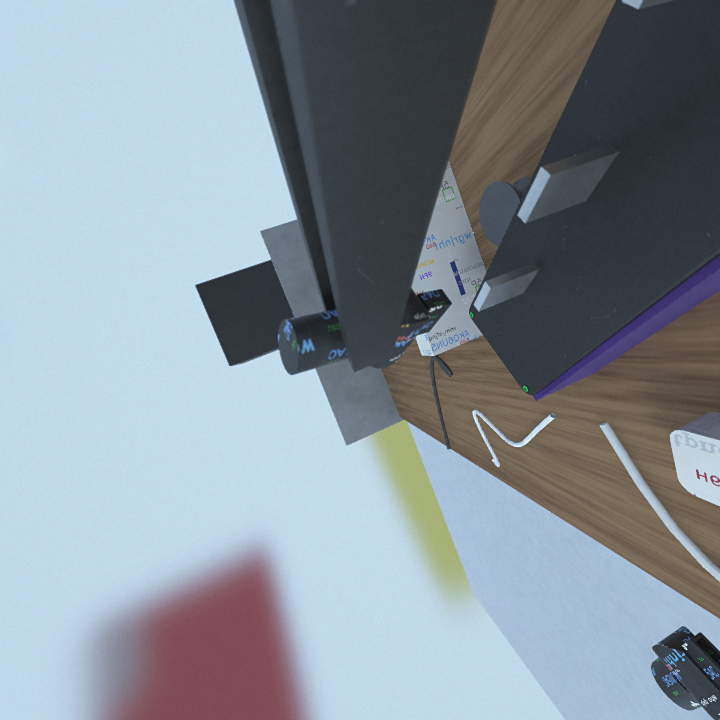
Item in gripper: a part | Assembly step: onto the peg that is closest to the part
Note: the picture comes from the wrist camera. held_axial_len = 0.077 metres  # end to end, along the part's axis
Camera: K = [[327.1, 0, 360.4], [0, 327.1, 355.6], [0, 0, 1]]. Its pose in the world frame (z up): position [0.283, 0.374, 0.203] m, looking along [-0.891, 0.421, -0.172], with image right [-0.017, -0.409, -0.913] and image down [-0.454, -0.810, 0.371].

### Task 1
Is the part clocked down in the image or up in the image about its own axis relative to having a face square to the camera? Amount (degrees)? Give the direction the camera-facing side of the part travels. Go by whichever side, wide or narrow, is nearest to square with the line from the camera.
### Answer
Up, 29°
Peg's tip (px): [481, 297]

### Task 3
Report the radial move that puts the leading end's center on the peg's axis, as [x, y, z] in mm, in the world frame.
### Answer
[3.0, -3.8, 0.0]

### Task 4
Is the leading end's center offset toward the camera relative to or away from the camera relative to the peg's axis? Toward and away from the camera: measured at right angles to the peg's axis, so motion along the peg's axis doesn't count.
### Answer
Away

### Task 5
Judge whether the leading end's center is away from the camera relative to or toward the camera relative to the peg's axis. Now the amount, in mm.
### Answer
Away, 4 mm

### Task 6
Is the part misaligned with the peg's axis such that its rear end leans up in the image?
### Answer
Yes

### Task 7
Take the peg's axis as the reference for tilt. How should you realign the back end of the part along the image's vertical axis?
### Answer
Tilt it down
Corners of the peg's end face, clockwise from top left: [485, 281], [490, 288], [478, 311], [473, 304]
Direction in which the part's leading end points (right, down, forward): [0.84, -0.25, 0.48]
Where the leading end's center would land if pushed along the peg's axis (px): [475, 295]

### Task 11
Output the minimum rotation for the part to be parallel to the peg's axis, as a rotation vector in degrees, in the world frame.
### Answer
[-4, -19, 0]

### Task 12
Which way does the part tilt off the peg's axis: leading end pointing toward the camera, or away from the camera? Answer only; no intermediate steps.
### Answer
Away

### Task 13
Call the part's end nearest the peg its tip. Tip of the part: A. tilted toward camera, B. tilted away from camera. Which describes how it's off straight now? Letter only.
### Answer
B

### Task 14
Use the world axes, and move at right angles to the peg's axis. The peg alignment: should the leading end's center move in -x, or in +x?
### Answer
+x
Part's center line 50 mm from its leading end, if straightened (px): [341, 348]
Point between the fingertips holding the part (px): [357, 335]
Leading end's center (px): [435, 311]

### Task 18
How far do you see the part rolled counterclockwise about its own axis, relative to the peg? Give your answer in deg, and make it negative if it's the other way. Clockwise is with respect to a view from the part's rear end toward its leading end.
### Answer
-3
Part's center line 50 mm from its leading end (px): [348, 333]

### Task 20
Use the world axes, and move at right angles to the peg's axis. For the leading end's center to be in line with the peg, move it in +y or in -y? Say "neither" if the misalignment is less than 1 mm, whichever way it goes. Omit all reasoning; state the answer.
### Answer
-y
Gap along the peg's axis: 23 mm
